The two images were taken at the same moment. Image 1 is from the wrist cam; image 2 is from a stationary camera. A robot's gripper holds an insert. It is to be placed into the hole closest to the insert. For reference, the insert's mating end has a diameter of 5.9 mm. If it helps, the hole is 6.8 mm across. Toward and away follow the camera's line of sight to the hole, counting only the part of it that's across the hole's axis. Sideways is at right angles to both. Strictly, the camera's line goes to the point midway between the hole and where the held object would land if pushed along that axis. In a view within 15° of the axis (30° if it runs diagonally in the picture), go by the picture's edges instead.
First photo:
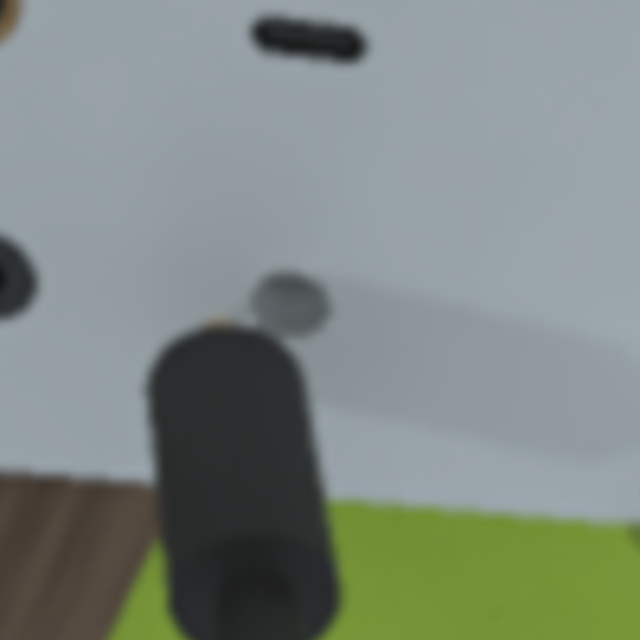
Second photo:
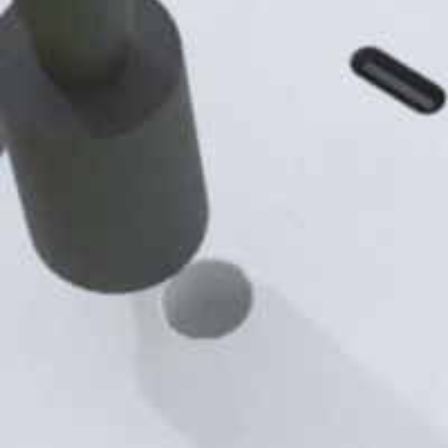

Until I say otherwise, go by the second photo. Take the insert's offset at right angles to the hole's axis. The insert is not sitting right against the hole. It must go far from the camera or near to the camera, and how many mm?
Near to the camera, by 4.1 mm.
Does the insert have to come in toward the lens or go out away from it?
in
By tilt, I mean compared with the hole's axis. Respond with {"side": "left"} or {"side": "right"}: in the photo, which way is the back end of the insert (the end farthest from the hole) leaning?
{"side": "right"}
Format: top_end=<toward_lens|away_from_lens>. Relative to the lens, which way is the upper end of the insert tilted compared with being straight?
top_end=toward_lens
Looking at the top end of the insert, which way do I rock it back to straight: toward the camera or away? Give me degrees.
Away from the camera, 4.3°
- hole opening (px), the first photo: (289, 308)
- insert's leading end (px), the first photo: (219, 337)
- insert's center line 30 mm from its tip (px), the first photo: (253, 585)
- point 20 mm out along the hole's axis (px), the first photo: (290, 465)
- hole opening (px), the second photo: (206, 298)
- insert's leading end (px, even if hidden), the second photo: (127, 255)
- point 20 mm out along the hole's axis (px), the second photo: (160, 169)
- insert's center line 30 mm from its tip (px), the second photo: (87, 68)
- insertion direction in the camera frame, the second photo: [-0.04, 0.45, 0.89]
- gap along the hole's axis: 3.0 mm
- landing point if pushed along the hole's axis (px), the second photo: (134, 274)
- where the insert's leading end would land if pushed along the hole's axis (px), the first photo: (219, 315)
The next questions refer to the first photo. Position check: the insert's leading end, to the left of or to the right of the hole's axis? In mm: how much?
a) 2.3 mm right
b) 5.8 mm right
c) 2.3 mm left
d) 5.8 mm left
d
